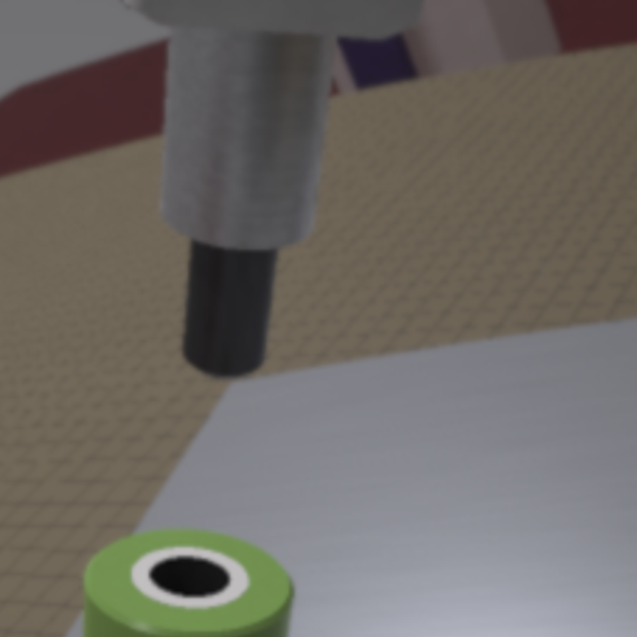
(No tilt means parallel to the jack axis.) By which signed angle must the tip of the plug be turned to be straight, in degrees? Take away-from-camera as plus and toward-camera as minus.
-11°
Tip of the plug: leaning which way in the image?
Left
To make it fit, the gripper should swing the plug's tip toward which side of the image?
Right
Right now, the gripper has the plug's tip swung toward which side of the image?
Left
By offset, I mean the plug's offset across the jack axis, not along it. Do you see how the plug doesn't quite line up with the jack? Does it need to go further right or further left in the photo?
It needs to go further left.
